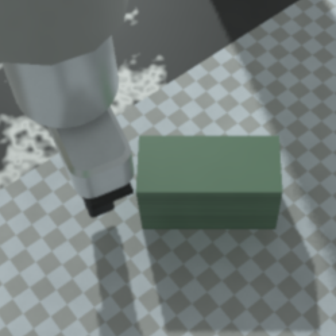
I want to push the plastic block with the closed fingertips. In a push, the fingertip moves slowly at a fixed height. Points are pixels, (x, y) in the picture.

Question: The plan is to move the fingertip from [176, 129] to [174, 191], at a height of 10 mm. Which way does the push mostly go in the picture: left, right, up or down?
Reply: down

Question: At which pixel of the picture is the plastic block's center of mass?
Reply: [209, 183]

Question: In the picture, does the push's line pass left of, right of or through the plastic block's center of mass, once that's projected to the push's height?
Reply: Left of it

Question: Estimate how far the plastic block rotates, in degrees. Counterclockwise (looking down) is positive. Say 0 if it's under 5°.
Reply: 31
